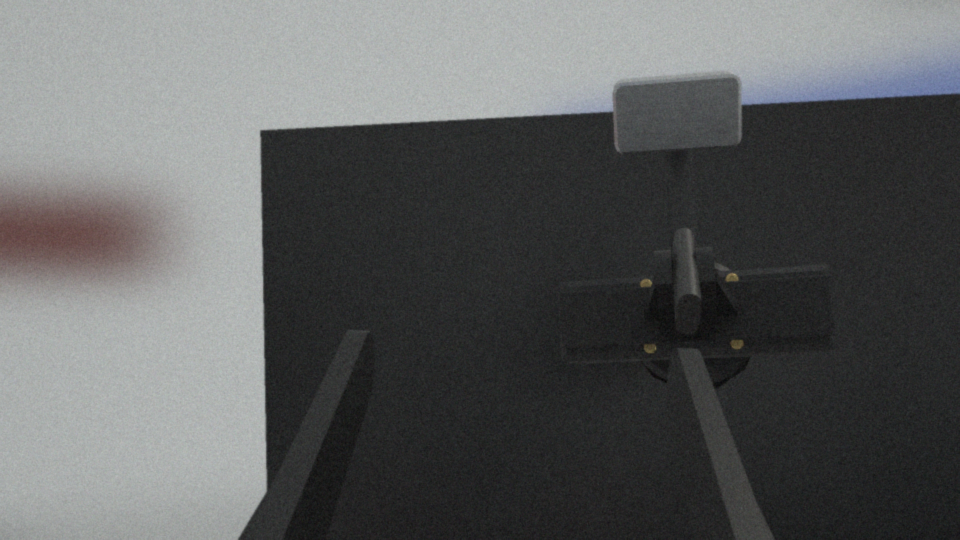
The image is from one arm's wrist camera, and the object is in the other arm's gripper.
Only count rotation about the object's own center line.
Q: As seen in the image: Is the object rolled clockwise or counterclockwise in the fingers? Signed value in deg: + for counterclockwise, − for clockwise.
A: -10
